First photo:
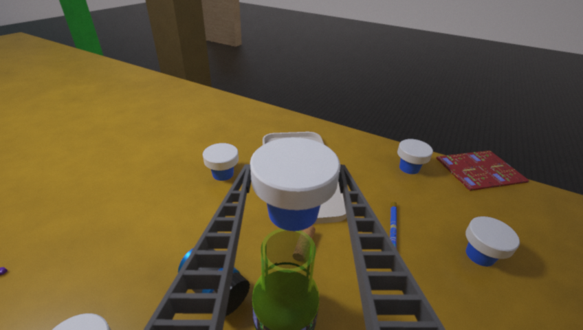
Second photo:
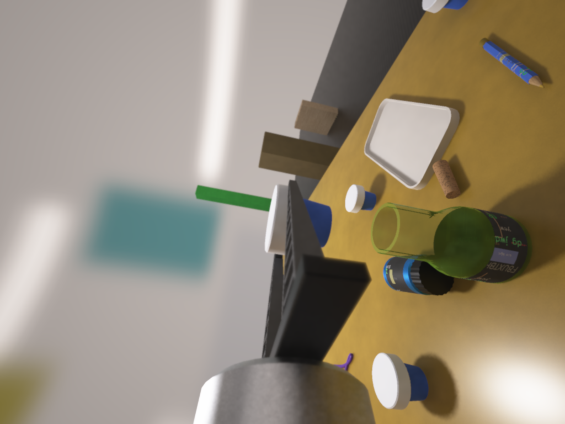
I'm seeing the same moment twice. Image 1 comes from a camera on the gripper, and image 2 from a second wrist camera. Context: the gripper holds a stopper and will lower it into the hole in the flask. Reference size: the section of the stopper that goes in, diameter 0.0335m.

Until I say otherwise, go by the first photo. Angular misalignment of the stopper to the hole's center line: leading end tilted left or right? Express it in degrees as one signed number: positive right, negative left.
1
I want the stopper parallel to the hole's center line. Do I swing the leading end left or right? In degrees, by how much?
Left, 1 deg
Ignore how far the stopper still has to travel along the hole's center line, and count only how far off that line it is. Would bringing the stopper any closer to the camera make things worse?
Yes
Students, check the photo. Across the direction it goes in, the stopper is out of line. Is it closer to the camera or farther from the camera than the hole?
Closer
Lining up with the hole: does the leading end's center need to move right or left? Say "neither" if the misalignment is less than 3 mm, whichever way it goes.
neither
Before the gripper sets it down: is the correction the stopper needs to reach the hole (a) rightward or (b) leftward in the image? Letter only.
b
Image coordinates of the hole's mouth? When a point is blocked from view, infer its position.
[288, 248]
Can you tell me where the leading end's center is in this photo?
[293, 212]
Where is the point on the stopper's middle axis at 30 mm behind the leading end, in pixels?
[294, 172]
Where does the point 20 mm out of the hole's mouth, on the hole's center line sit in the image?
[289, 229]
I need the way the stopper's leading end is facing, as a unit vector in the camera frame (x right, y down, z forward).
[-0.02, 0.80, 0.60]
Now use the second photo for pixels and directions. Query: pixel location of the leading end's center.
[324, 226]
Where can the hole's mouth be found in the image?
[383, 227]
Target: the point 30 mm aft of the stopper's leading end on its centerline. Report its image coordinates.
[282, 219]
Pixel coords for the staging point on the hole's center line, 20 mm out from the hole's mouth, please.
[359, 223]
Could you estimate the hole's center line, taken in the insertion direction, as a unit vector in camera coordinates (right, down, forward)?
[0.98, 0.18, 0.13]
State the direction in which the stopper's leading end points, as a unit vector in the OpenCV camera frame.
[0.98, 0.17, 0.12]
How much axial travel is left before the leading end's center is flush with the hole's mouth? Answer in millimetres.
50 mm
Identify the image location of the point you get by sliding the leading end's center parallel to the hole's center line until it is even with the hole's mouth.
[390, 238]
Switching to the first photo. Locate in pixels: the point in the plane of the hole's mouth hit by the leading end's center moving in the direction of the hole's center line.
[290, 264]
